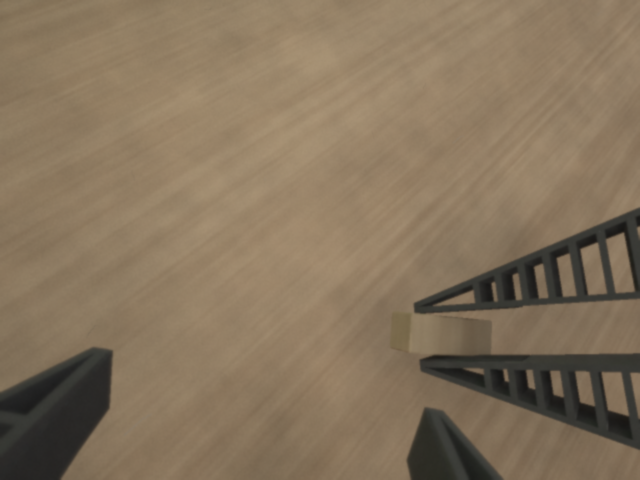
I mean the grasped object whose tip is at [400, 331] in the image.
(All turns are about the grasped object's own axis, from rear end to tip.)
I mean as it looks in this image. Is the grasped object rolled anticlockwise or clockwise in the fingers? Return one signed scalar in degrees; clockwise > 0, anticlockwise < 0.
5
